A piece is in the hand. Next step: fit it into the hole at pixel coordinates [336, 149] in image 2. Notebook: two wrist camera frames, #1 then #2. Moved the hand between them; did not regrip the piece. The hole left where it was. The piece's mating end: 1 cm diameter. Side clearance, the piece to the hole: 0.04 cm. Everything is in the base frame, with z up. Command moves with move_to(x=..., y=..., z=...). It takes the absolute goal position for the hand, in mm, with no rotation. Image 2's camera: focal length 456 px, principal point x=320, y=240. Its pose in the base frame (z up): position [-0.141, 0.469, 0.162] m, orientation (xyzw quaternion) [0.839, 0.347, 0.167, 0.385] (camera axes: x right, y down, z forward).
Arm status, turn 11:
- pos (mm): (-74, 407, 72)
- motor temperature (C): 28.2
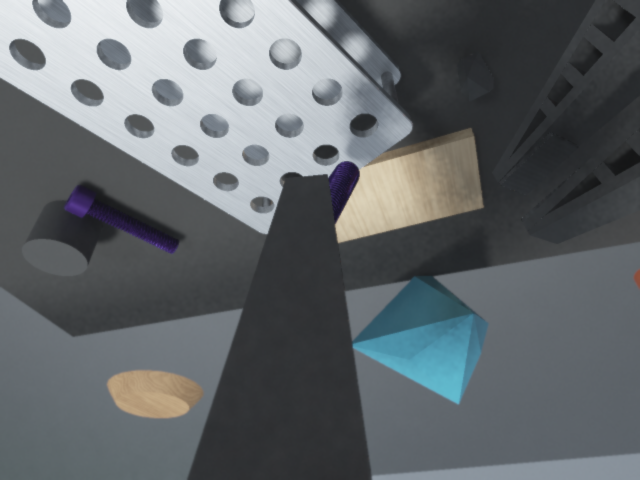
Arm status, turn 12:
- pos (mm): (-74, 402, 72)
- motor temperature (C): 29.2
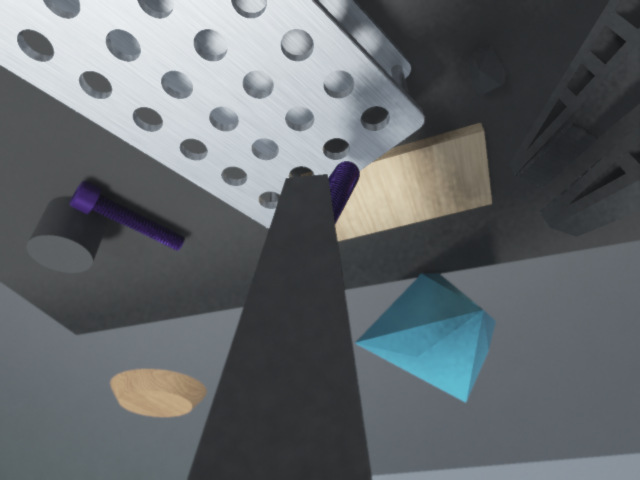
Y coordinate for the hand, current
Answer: 402 mm
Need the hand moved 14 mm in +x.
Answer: move_to(x=-60, y=402, z=72)
